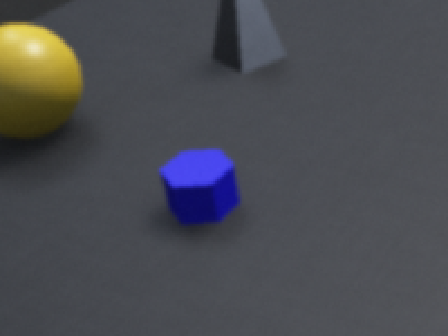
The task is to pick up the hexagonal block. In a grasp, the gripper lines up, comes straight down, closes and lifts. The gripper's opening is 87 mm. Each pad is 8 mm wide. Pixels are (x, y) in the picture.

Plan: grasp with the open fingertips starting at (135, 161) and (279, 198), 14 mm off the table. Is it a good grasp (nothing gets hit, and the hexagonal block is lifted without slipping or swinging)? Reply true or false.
true
